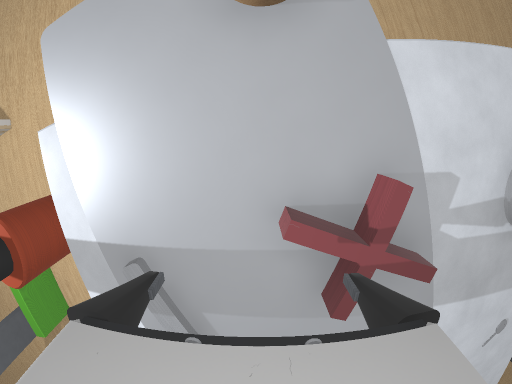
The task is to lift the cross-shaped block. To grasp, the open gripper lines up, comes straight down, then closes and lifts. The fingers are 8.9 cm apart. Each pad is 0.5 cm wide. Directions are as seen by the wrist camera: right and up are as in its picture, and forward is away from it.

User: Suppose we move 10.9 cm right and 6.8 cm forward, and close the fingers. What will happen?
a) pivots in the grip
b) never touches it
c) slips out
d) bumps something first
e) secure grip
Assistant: d

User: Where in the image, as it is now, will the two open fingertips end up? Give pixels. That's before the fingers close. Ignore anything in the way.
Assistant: [339, 247] and [431, 241]

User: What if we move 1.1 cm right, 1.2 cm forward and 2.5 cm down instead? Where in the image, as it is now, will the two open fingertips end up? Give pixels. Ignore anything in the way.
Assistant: [193, 311] and [350, 309]

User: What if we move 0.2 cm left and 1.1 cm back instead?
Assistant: [152, 282] and [346, 285]

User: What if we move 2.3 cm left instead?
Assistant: [124, 272] and [298, 280]

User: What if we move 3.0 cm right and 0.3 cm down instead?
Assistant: [223, 284] and [393, 277]

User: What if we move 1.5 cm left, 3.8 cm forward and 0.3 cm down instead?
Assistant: [162, 261] and [300, 264]

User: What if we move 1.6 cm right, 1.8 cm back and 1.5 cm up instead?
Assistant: [183, 257] and [390, 254]

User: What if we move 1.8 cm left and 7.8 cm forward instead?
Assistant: [175, 244] and [288, 247]
